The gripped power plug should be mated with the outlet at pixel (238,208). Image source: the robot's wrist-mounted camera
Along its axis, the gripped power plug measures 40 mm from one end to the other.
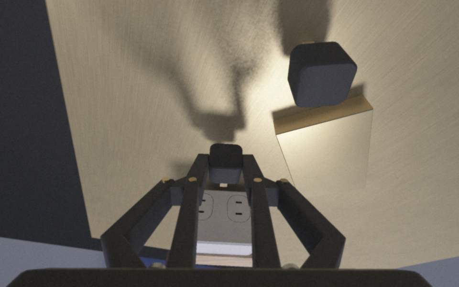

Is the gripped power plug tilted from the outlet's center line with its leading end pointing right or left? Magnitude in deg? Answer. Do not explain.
2 degrees left

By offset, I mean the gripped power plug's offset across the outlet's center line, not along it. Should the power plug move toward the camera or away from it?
toward

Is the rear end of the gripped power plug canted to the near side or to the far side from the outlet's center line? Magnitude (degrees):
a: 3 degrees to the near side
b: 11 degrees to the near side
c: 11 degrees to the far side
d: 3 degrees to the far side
a

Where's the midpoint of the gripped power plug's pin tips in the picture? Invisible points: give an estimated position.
[223, 179]

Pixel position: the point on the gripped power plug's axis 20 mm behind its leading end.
[224, 168]

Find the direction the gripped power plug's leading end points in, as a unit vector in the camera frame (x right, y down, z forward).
[-0.08, 0.63, 0.77]

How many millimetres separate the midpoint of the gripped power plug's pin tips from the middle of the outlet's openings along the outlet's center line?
41.9 mm

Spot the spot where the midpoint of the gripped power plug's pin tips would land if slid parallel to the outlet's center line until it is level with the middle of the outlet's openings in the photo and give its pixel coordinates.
[222, 201]
